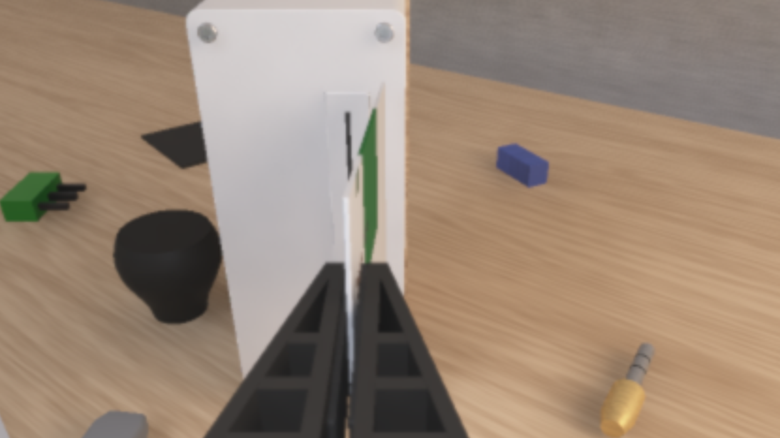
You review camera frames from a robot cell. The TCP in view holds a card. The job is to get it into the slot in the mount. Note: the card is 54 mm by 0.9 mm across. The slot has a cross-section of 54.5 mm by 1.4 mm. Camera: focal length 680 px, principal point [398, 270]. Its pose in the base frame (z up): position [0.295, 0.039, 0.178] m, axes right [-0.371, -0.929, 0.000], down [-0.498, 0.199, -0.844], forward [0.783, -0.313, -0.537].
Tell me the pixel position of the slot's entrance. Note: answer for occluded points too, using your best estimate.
[351, 201]
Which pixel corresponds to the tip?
[384, 178]
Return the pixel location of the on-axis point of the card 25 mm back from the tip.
[377, 212]
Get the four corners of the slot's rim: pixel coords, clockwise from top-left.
[345, 115], [350, 115], [356, 276], [351, 276]
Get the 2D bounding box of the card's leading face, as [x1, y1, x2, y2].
[381, 86, 386, 260]
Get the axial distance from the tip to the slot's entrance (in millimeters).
5 mm
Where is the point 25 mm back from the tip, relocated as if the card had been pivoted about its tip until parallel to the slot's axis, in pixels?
[382, 220]
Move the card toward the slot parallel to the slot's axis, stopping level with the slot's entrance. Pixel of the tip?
[384, 171]
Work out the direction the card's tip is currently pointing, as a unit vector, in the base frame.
[0.91, -0.41, -0.09]
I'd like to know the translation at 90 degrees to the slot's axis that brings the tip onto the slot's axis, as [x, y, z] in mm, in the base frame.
[3.7, 9.2, -9.5]
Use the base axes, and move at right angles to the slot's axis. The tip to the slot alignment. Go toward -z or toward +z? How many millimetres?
-z, 9 mm
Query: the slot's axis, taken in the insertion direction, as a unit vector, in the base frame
[0.93, -0.37, 0.00]
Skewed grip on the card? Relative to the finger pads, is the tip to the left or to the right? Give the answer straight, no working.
Right
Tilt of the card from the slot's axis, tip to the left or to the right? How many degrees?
Right, 3°
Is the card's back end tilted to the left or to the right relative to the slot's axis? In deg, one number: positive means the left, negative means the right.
3
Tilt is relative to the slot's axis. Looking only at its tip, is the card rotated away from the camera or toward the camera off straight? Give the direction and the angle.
Away from the camera, 5°
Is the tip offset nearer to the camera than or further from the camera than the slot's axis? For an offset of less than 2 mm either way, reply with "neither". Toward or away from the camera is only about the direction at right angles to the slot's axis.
Nearer
